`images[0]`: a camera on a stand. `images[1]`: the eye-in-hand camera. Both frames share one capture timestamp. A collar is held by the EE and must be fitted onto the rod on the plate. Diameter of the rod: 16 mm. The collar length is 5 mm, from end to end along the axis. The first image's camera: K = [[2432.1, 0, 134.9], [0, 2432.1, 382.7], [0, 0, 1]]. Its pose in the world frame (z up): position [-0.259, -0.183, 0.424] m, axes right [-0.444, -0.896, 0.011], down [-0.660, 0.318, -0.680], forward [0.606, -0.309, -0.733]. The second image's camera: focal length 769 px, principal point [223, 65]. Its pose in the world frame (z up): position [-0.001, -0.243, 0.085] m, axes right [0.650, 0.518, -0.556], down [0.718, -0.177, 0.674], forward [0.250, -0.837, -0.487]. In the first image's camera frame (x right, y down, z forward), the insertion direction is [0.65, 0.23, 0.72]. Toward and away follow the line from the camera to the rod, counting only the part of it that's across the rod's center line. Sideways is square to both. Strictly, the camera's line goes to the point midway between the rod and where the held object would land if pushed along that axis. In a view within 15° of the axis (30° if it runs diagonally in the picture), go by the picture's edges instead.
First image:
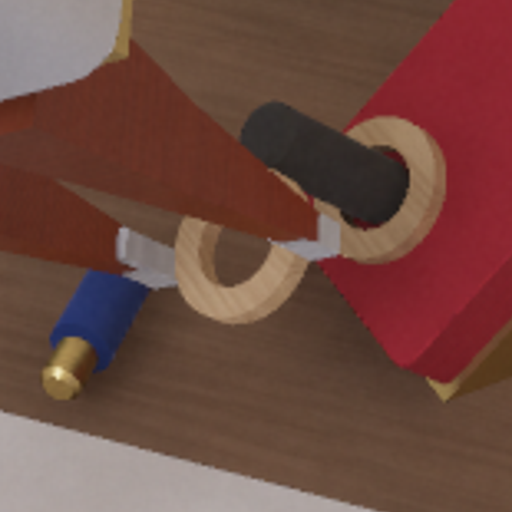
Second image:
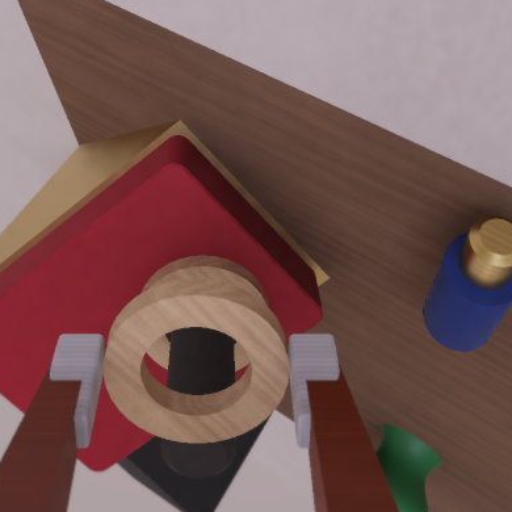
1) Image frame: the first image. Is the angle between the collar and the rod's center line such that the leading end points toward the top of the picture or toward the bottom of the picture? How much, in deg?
Down, 1 degree

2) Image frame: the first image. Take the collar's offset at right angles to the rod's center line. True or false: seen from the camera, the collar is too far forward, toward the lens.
True

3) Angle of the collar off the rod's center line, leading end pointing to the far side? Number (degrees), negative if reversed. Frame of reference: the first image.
-1

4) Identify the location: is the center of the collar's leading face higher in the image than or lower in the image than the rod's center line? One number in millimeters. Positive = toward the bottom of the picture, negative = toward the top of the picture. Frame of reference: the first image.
24

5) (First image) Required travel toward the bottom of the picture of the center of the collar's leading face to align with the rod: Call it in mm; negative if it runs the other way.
-24

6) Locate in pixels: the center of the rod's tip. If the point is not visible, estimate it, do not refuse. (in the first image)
[261, 132]

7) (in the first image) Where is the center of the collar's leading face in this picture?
[250, 248]

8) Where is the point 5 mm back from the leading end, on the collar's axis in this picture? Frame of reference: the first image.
[236, 241]

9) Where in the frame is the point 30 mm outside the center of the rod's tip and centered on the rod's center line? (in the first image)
[176, 90]

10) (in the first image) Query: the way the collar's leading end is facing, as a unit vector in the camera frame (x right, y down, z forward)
[0.65, 0.26, 0.72]

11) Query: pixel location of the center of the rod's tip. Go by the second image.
[198, 456]

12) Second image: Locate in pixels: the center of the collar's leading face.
[197, 352]

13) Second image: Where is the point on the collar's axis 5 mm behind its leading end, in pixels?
[196, 371]

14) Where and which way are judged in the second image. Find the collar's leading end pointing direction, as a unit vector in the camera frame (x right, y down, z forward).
[0.00, -0.35, 0.94]

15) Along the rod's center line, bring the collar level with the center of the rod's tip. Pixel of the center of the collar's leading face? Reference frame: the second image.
[197, 347]

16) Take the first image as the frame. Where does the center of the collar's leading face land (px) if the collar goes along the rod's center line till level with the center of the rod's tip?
[255, 250]
